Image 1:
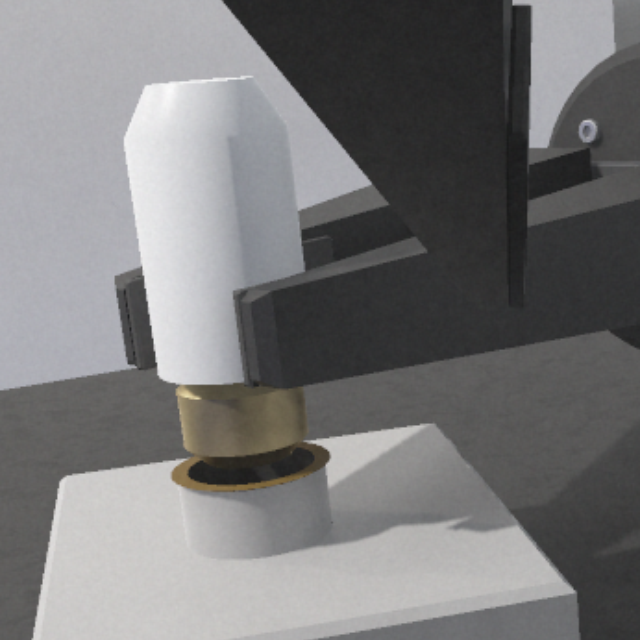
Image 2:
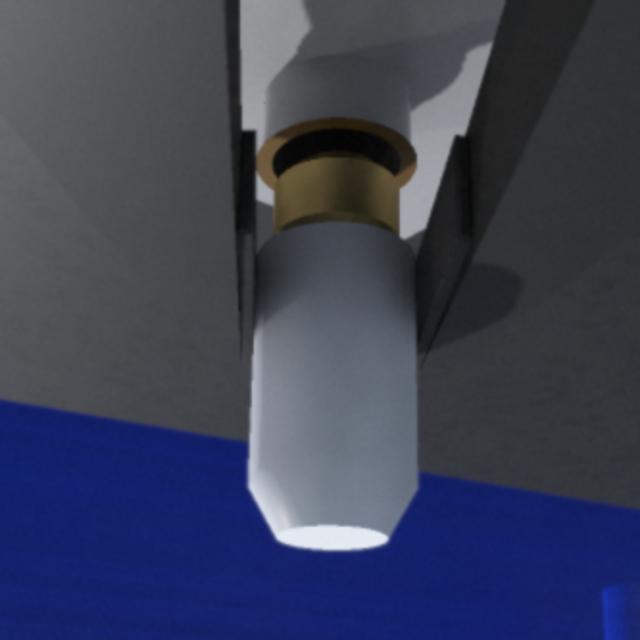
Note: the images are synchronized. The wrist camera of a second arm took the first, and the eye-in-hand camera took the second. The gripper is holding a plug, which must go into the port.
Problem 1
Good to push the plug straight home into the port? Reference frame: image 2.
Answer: Yes. It's lined up and straight, so slide it straight in.

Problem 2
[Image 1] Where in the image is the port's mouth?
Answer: [251, 464]

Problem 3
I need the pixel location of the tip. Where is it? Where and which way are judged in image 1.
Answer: [249, 455]

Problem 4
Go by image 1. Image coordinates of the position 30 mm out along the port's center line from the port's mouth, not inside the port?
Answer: [225, 267]

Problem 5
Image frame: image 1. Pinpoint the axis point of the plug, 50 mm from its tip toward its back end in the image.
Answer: [204, 115]

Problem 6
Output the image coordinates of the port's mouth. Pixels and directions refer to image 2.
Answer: [336, 165]

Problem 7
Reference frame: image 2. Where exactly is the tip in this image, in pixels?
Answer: [336, 175]

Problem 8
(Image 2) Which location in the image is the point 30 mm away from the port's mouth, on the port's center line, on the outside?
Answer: [333, 353]

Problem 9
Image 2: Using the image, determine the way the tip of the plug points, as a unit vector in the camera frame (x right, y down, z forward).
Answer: [0.04, -0.96, 0.29]

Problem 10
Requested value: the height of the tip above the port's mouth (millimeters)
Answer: 1.6 mm

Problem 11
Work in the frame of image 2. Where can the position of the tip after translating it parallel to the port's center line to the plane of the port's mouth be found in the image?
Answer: [336, 166]

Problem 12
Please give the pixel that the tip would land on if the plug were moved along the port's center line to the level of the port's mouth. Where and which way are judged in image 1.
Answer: [250, 465]
